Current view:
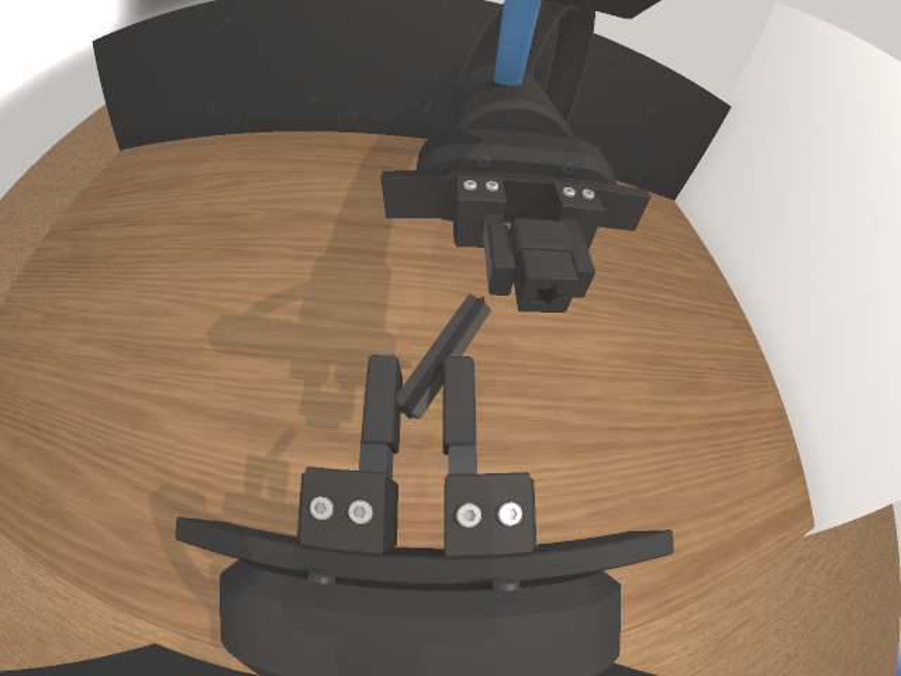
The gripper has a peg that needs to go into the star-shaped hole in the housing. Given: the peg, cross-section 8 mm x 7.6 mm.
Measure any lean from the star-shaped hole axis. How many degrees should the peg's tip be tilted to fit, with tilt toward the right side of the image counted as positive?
-29°
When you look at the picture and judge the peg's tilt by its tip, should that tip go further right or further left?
The tip should go further left.
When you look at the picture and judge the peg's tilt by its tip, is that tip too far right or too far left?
The tip is too far right.
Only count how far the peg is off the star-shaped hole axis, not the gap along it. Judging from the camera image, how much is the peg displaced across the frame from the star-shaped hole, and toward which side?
20.6 mm toward the left
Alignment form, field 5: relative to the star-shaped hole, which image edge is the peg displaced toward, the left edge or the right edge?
Left edge
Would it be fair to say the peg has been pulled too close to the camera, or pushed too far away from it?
pulled
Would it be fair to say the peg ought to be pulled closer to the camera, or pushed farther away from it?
pushed
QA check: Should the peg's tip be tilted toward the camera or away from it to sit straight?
The tip should be tilted 9° toward the camera.
